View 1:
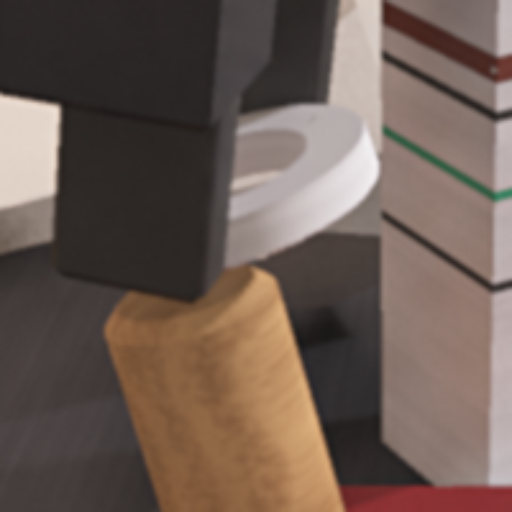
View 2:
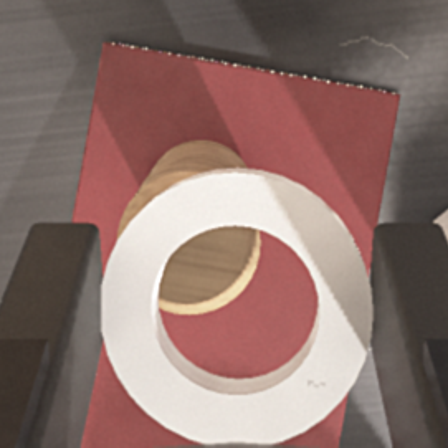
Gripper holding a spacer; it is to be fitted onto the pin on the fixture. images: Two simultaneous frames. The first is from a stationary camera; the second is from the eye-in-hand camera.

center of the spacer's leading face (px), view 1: (232, 212)
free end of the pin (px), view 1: (184, 290)
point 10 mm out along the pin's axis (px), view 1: (156, 199)
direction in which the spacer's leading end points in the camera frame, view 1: [0.36, 0.88, 0.30]
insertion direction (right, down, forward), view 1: [0.31, 0.91, 0.27]
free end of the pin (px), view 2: (187, 246)
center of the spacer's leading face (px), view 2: (237, 298)
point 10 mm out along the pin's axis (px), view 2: (182, 267)
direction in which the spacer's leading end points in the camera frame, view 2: [0.06, 0.02, 1.00]
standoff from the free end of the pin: 5 mm
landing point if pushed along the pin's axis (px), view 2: (237, 285)
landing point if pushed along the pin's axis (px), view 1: (246, 260)
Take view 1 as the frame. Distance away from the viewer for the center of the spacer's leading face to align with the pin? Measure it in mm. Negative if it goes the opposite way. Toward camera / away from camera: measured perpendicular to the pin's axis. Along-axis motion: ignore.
-4
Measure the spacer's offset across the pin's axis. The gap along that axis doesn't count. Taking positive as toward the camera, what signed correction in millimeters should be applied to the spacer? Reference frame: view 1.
+4 mm
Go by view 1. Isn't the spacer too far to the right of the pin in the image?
Yes
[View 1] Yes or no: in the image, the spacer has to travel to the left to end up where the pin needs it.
Yes
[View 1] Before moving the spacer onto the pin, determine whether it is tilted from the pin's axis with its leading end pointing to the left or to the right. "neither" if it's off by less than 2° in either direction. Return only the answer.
right
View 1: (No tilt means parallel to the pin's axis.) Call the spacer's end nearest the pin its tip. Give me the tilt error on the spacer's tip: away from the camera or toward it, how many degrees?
Away from the camera, 3°
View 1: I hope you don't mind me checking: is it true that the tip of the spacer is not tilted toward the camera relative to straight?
Yes
